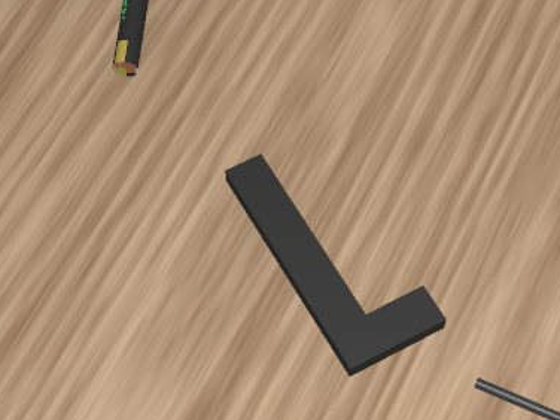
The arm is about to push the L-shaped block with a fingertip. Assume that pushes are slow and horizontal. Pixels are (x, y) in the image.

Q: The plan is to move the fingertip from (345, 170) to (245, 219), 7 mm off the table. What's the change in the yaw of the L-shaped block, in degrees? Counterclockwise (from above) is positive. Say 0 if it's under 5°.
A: 22
